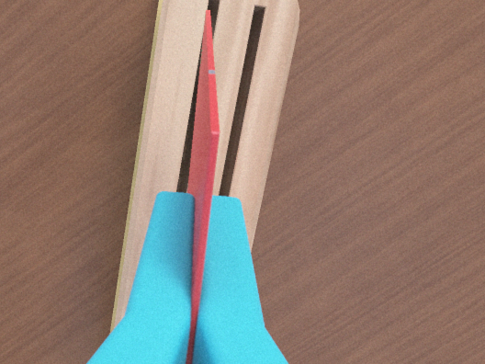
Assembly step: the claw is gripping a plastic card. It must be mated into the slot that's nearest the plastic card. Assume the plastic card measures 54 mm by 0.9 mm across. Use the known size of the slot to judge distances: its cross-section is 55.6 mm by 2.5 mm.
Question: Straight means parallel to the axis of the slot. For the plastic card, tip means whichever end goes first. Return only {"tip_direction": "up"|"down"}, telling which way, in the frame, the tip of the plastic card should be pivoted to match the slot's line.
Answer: {"tip_direction": "down"}
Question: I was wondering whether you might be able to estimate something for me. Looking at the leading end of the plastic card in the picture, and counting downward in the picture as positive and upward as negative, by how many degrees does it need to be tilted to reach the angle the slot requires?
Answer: +10.7°
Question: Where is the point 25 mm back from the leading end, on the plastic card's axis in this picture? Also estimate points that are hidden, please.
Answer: (193, 180)
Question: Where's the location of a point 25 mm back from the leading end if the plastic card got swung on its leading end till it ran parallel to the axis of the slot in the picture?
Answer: (200, 156)
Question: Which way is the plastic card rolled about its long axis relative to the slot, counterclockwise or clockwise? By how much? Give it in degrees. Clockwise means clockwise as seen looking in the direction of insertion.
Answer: 4.6 deg counterclockwise
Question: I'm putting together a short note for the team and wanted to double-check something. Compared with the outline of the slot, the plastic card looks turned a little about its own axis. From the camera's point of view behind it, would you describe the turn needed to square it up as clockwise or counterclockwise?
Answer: Clockwise
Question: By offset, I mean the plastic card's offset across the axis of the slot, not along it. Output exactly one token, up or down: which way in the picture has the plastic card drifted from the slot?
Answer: down
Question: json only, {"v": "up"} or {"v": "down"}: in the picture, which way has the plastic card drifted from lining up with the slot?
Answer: {"v": "down"}
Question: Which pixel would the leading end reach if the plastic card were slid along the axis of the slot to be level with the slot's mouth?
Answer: (191, 134)
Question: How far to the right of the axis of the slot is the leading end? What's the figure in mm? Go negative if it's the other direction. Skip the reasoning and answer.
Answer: 0
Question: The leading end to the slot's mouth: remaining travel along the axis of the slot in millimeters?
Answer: Hard to tell from nearly end-on: probably 9 to 28 mm. A look from the side would help.
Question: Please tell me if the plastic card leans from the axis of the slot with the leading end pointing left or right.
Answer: Right
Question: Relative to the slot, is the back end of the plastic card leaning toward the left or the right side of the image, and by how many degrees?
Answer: Toward the left side, 2.9 degrees
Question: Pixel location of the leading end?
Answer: (194, 141)
